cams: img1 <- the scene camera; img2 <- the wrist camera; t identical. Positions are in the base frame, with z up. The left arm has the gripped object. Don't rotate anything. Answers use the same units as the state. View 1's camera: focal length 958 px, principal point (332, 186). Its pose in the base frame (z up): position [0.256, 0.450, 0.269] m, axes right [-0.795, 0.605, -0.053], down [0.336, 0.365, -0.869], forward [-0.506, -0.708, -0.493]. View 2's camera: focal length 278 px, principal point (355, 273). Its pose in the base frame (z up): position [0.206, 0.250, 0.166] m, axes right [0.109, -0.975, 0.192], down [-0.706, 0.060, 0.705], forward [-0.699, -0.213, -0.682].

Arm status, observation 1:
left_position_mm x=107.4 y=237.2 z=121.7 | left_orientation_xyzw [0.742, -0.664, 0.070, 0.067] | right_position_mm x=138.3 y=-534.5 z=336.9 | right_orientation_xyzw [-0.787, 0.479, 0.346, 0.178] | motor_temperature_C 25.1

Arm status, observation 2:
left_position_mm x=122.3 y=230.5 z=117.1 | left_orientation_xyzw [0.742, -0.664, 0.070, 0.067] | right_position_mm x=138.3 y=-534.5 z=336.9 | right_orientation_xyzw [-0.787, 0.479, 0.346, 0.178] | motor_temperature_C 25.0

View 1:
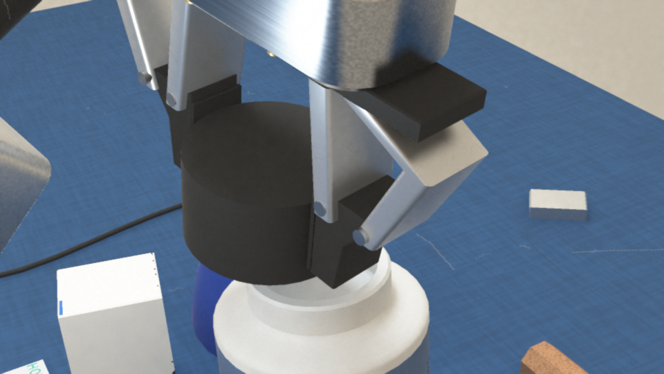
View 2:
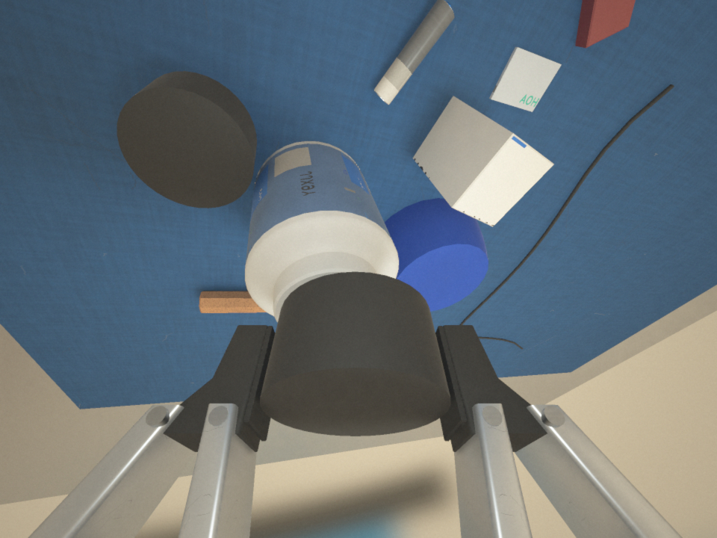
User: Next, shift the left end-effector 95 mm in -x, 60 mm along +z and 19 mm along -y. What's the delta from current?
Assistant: x=-95.0 y=-19.0 z=60.0

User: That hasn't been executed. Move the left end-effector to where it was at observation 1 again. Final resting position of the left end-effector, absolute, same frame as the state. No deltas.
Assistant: x=107.4 y=237.2 z=121.7

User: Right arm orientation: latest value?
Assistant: [-0.787, 0.479, 0.346, 0.178]
